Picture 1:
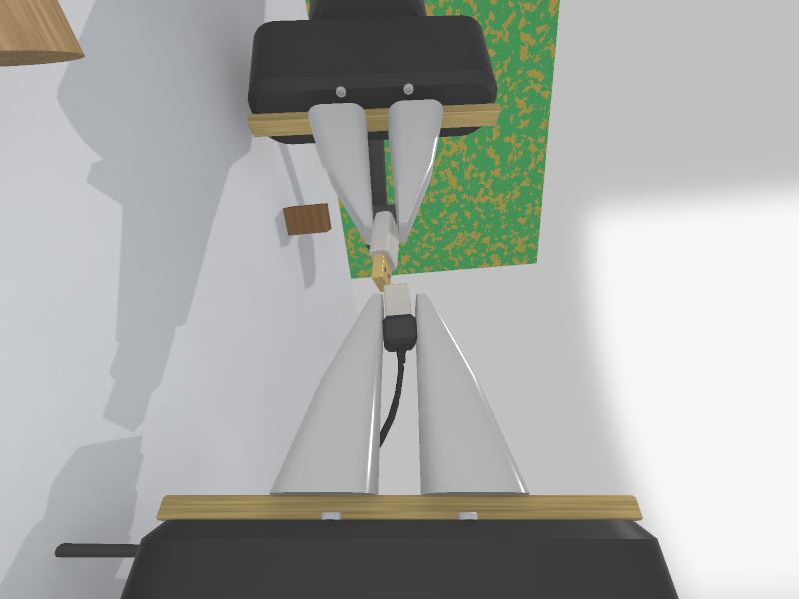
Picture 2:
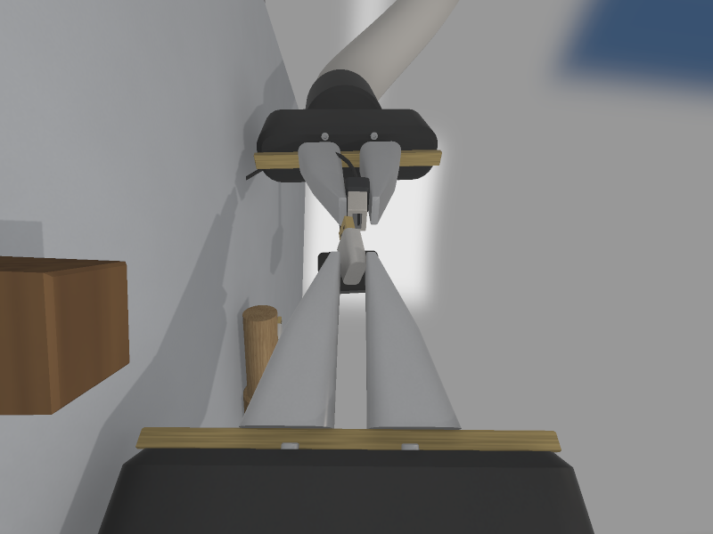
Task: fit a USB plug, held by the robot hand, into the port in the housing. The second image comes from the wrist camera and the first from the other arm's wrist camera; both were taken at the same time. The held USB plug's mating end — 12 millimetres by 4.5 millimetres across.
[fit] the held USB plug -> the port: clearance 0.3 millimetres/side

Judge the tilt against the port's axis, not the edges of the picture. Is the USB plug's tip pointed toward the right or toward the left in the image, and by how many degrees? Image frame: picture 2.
Toward the left, 9°
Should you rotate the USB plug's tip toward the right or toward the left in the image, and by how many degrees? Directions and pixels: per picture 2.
Toward the right, 9°
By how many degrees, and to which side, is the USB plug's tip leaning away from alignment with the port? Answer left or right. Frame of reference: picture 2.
9 degrees, left
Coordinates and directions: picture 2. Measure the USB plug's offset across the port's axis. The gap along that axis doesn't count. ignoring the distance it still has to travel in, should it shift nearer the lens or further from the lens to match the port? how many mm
further from the lens, 1.4 mm
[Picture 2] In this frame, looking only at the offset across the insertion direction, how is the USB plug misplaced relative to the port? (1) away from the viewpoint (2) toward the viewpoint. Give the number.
2
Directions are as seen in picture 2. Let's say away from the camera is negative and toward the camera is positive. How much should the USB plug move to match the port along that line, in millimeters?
-1.4 mm
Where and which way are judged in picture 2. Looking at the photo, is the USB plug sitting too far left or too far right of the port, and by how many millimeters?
Too far left, 6.1 mm
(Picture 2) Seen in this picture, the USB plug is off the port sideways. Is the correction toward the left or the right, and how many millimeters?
Toward the right, 6.1 mm
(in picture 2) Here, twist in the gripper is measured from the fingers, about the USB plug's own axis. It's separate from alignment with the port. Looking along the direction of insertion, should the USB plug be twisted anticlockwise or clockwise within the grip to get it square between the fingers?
anticlockwise
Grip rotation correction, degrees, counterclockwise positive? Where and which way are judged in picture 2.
+16°
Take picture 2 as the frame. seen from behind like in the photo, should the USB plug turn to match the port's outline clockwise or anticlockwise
anticlockwise
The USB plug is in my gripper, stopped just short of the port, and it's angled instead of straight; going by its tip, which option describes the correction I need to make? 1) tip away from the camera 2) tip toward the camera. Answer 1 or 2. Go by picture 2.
2
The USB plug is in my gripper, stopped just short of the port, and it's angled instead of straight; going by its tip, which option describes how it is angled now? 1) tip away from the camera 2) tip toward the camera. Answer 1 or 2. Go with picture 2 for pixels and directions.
1
